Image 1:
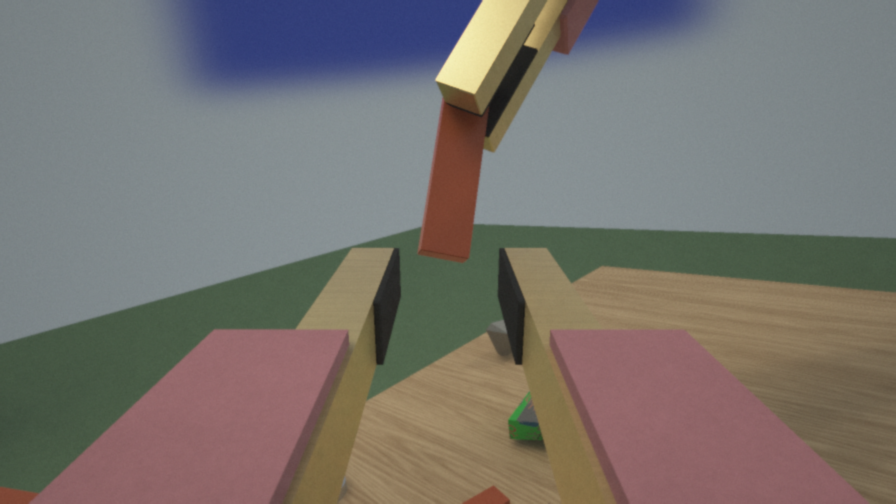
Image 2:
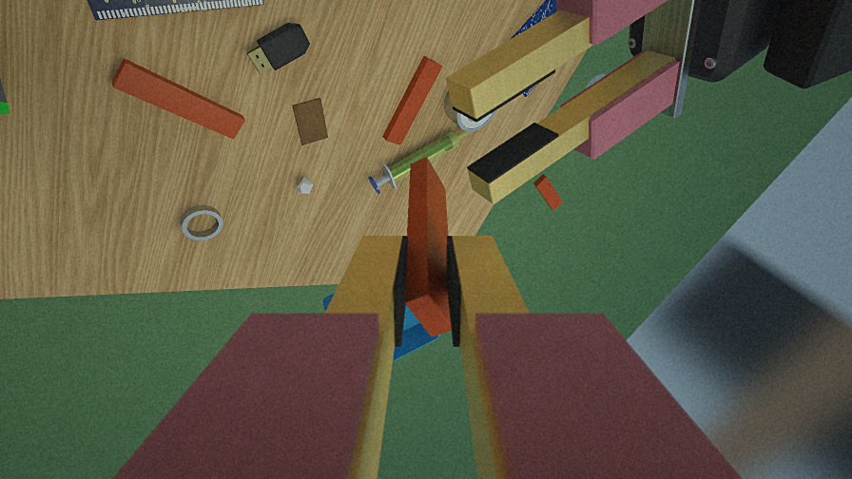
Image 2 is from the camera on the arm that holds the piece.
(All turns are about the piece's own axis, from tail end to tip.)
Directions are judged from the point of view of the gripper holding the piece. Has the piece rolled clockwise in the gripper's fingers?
No
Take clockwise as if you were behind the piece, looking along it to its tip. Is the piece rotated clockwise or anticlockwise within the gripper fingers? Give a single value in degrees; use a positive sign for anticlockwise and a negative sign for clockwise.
27.2
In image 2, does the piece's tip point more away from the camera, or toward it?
Away
